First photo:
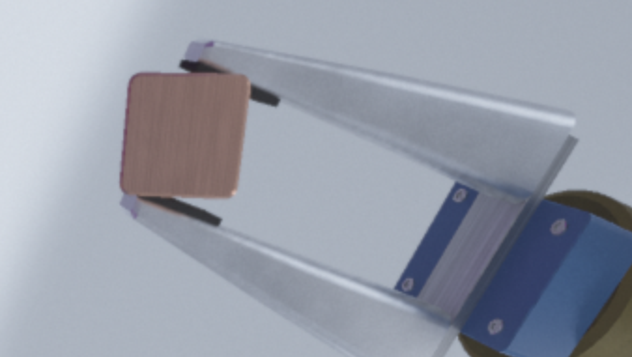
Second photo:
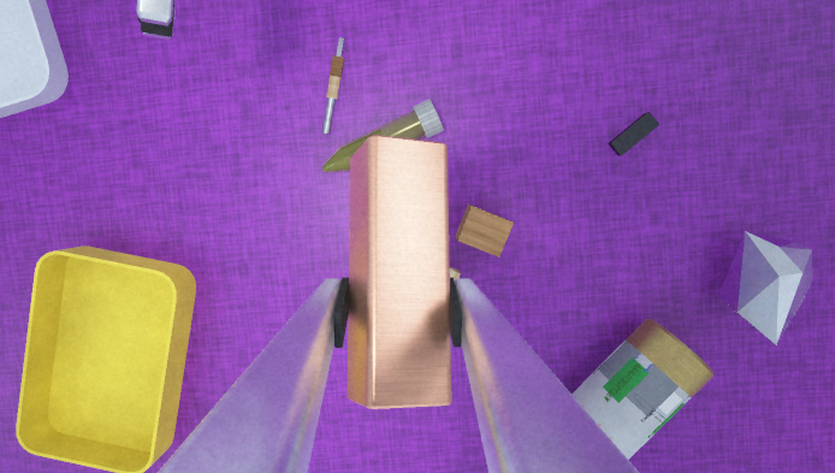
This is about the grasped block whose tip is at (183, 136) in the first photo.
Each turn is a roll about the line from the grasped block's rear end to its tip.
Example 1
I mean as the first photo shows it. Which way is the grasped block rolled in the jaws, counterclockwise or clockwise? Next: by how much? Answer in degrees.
19 degrees counterclockwise
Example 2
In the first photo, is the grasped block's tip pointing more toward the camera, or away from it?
toward
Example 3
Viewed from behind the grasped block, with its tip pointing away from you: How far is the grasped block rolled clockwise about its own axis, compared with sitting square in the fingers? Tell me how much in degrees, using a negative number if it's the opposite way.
19
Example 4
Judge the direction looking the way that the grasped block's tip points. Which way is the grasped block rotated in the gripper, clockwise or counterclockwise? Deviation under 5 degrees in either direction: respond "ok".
clockwise
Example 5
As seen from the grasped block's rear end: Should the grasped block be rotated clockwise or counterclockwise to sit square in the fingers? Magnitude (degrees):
19 degrees counterclockwise
